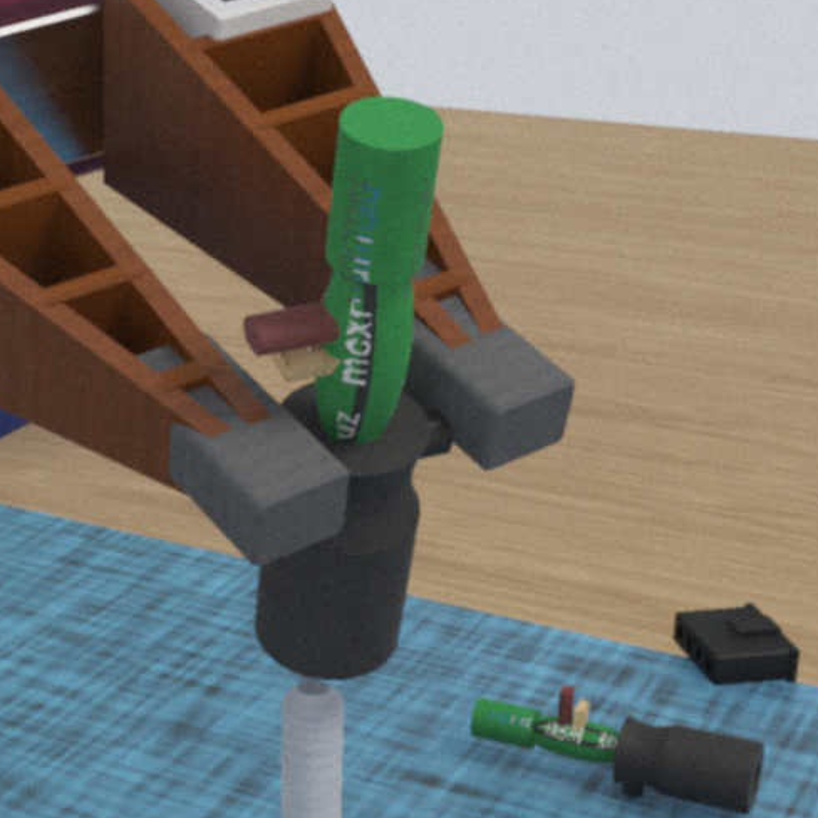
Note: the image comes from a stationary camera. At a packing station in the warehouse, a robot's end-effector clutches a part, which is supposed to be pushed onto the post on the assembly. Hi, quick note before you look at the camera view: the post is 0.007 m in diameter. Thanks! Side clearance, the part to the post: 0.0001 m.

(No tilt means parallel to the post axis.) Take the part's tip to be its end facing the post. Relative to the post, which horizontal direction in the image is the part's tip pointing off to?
Left

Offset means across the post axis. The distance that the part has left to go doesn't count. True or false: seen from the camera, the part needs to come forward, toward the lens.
True

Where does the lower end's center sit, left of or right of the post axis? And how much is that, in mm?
1.4 mm right

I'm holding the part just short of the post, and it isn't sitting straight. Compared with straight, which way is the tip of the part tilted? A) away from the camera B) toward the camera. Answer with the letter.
A
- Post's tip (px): (313, 687)
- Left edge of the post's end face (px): (297, 687)
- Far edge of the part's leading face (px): (329, 579)
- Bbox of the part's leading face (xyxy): [254, 579, 398, 682]
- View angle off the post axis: 62°
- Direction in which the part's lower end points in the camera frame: [-0.03, 0.72, 0.70]
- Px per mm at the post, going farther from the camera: 4.2
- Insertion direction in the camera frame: [0.02, 0.91, 0.42]
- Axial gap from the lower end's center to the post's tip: 6.9 mm
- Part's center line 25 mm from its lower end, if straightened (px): (330, 418)
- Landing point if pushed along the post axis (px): (325, 683)
